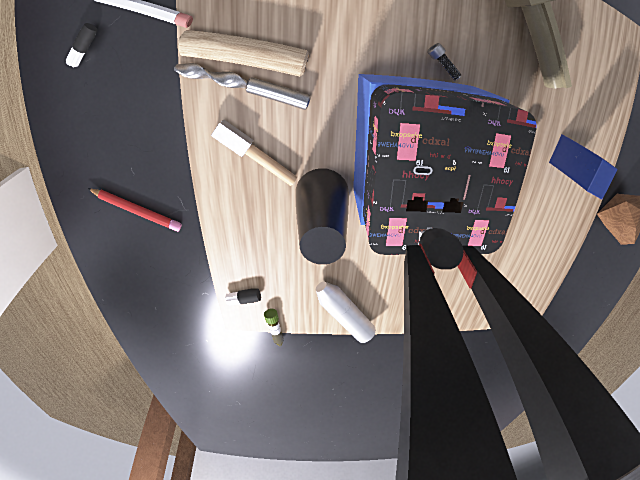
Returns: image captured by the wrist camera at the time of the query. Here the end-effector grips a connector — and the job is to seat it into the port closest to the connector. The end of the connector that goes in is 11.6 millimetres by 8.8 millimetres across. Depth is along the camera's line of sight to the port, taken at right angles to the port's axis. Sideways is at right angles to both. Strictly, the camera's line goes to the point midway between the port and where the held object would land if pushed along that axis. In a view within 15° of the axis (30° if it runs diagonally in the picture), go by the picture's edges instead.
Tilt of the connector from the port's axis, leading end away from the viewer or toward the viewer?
away

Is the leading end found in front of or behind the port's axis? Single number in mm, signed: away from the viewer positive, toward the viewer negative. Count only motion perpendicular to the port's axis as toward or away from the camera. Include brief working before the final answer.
Leading end at (430, 239), port at (417, 206)
Gap along the axis ≈ 28.7 mm
Pushed straight in, it lands at (416, 209)
Its miss has a component of 2.6 px away from the viewer
Scale that way ≈ 1.53 px/mm
Offset = 2.6 / 1.53 = 1.7 mm
So: +1.7
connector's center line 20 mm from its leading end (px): (437, 245)
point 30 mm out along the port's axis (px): (433, 236)
